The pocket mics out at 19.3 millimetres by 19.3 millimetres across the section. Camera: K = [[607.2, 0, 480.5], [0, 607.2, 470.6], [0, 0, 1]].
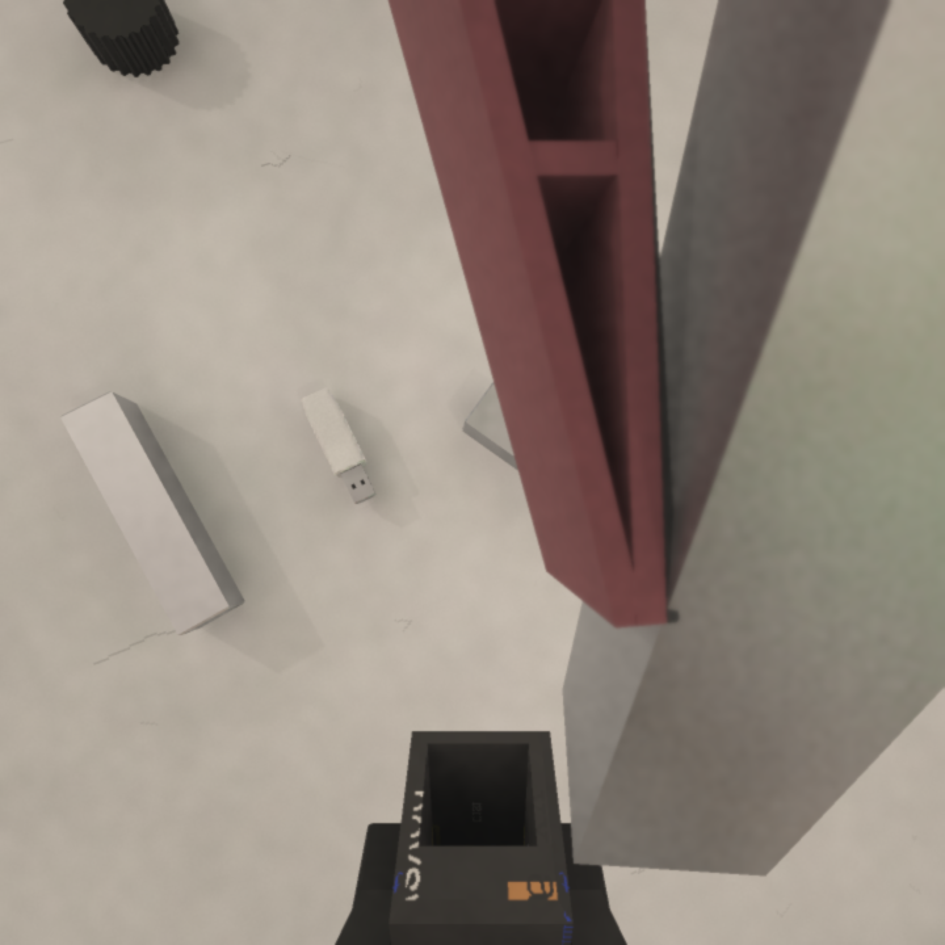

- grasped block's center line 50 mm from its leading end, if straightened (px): (746, 298)

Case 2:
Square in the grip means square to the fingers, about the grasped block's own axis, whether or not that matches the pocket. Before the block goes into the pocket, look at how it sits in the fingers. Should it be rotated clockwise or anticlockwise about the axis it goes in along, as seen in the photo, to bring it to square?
It should be rotated anticlockwise.
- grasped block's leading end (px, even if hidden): (651, 775)
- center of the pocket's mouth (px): (477, 790)

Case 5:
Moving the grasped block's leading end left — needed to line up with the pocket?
yes

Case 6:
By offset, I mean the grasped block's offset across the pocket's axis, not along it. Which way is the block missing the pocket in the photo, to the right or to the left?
It's missing it to the right.

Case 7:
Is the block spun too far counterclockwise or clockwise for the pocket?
Clockwise

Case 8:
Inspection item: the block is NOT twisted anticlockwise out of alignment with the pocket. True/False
True

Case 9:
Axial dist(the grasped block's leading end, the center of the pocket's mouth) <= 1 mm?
no
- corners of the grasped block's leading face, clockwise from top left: (567, 698), (710, 707), (754, 870), (579, 858)
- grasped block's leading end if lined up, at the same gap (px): (477, 610)

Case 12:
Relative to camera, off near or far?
Near

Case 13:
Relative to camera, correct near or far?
Far
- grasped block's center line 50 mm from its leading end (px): (848, 356)

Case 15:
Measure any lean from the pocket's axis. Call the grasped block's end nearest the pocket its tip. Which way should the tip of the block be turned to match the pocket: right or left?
Right

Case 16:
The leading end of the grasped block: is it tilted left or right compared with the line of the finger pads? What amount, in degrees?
left, 1.1 deg
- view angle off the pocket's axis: 34.7 deg

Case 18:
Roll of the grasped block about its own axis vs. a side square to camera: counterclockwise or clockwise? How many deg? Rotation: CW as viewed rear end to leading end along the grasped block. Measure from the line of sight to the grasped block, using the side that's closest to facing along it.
counterclockwise, 32.3 deg

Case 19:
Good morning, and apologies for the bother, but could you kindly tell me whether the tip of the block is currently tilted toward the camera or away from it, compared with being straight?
Away
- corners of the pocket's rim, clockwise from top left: (427, 743), (528, 743), (537, 846), (418, 846)
